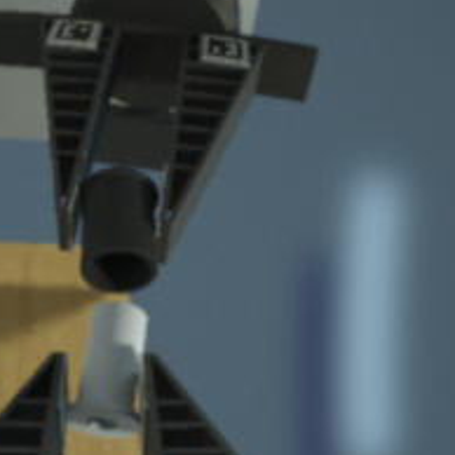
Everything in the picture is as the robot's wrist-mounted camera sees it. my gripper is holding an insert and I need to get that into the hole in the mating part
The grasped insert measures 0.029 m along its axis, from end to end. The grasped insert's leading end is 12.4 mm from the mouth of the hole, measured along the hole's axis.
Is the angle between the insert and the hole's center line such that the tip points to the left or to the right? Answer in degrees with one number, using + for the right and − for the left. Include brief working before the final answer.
Tip at [119, 316]
20 mm back along its center line: [107, 388]
If it were straight, that would be at [119, 387]
The difference has a component of 11.9 px to the left
At about 4.28 px/mm, that's 11.9 / 4.28 = 2.8 mm
Its back end leans asin(2.8 / 20) = 8° that way, so its tip points to the right
Final answer: 8
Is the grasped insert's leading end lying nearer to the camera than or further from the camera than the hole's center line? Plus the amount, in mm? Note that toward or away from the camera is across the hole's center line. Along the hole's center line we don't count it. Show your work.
Tip at [119, 316], hole at [119, 272]
Gap along the axis ≈ 12.4 mm
Pushed straight in, it lands at [118, 276]
Its miss has a component of 4.3 px further from the camera
Scale that way ≈ 2.33 px/mm
Offset = 4.3 / 2.33 = 1.8 mm
Final answer: further, 1.8 mm
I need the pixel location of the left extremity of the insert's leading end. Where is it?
[92, 313]
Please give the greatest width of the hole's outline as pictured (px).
64 px
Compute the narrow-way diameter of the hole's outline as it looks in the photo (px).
39 px
